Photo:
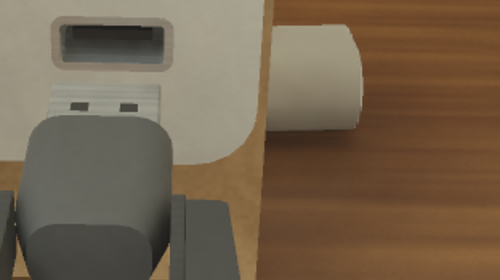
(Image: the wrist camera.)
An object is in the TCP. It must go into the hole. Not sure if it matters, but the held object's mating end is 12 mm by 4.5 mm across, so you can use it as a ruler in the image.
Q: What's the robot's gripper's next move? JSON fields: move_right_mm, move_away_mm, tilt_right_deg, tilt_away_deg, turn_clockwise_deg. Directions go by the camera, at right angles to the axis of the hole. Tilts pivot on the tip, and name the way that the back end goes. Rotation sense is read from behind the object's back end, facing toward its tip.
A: {"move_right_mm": -0.2, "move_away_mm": -0.1, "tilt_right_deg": 0, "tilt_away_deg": 0, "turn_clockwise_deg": 0}
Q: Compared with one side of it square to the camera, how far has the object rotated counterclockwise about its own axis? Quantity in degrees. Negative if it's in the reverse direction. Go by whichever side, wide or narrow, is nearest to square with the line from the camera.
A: 6
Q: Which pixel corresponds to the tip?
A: (107, 99)
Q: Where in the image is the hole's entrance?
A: (112, 44)
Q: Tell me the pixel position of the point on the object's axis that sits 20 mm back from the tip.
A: (96, 197)
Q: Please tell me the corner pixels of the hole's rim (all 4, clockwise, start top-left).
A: (59, 24), (164, 26), (164, 64), (60, 61)
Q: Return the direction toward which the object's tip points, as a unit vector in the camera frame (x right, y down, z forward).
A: [0.02, -0.55, 0.83]
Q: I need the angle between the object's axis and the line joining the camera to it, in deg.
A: 29
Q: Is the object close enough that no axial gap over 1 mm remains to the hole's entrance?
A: No
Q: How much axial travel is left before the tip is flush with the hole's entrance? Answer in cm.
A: 1.36 cm
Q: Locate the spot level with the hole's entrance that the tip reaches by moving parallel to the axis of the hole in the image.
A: (113, 45)
